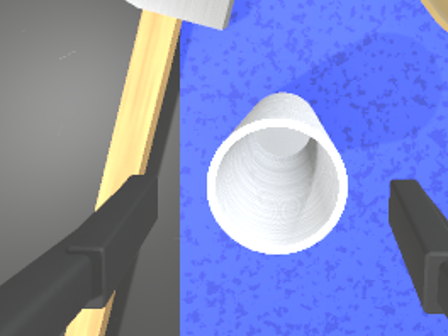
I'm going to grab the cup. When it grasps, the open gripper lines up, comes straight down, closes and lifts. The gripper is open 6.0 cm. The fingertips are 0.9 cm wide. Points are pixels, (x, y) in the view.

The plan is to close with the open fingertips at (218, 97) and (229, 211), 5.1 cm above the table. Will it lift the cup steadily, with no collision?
No.
